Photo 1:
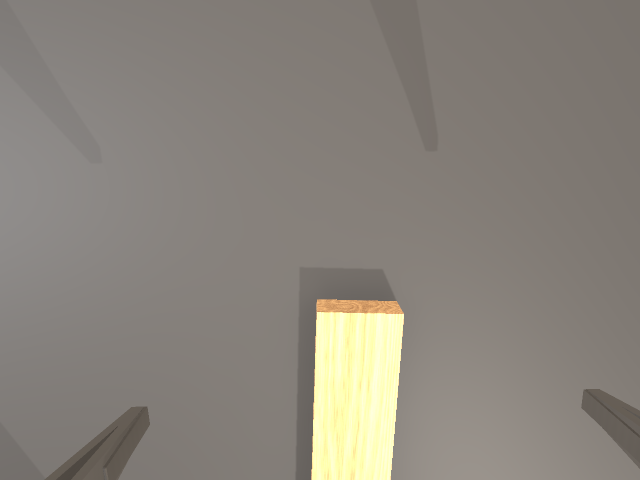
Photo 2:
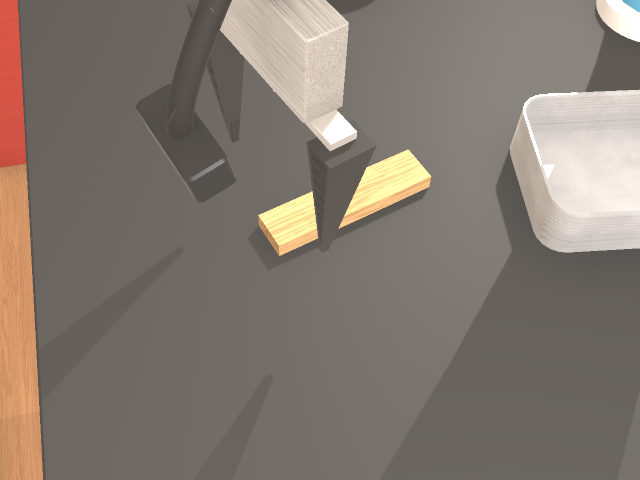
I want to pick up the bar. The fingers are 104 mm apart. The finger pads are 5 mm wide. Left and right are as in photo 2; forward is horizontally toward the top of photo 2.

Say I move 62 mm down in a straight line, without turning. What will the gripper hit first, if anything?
The table
